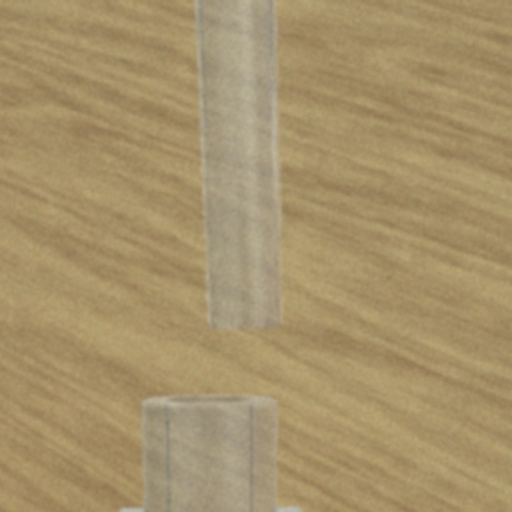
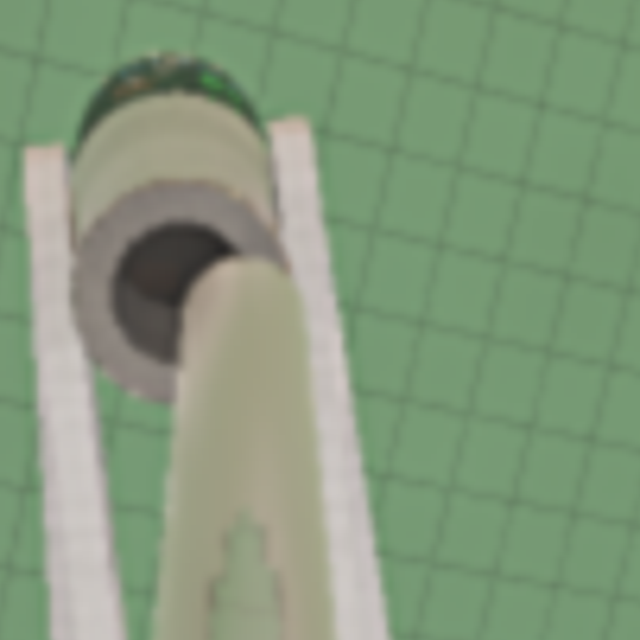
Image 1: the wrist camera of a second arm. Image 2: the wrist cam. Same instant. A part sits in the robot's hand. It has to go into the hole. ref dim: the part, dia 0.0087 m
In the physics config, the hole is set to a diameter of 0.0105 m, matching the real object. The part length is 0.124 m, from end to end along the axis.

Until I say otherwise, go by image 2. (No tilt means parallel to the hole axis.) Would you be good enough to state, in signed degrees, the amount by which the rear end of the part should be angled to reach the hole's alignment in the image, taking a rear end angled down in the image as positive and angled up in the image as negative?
-3°
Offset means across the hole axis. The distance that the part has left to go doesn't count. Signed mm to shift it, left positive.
4.4 mm
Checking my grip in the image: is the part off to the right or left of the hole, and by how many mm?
Right, 4.4 mm
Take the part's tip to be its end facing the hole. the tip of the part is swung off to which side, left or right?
right
